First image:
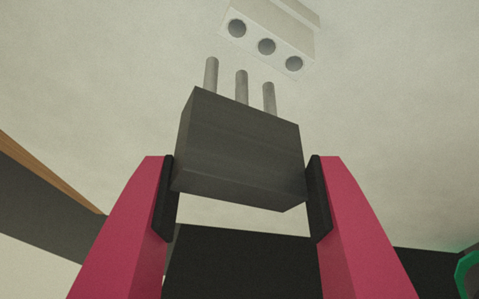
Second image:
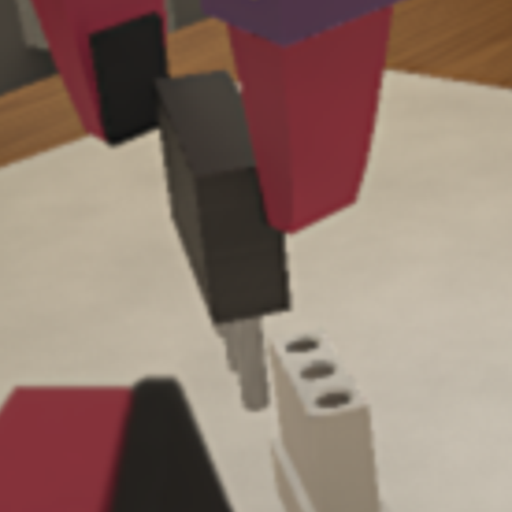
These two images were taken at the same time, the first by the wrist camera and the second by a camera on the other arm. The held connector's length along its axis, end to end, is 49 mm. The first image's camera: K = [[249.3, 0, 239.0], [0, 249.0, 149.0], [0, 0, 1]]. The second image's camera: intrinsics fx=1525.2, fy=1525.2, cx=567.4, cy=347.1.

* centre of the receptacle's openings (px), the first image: [266, 48]
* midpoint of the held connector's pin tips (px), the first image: [241, 74]
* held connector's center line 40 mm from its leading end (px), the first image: [241, 166]
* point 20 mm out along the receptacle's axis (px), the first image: [261, 83]
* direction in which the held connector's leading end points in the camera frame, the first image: [0.01, -0.83, 0.55]
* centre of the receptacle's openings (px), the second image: [315, 369]
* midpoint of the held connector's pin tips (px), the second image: [241, 365]
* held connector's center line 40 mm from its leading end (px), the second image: [217, 168]
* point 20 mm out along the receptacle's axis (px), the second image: [303, 268]
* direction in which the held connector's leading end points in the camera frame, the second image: [-0.02, 0.82, 0.57]
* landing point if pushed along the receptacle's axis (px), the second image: [243, 377]
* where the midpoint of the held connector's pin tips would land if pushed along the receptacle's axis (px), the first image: [242, 70]
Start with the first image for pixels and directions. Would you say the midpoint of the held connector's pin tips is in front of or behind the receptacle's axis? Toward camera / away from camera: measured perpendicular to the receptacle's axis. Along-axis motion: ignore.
behind
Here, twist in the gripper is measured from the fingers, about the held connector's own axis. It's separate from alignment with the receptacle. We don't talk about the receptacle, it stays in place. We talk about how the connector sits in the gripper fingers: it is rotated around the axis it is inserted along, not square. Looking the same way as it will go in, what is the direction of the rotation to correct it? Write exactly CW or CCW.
CCW
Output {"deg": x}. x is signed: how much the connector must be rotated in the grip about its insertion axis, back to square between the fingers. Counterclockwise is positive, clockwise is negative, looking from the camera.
{"deg": 28}
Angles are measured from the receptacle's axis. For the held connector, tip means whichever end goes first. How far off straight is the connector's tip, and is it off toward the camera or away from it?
3°, toward the camera
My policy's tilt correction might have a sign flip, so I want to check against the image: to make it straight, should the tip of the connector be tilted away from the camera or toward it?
The tip should be tilted away from the camera.
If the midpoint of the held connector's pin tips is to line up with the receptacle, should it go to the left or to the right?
right
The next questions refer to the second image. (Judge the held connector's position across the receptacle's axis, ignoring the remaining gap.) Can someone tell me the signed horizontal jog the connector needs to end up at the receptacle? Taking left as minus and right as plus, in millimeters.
+13.0 mm
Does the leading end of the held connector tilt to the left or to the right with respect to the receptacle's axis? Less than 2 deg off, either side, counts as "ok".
ok
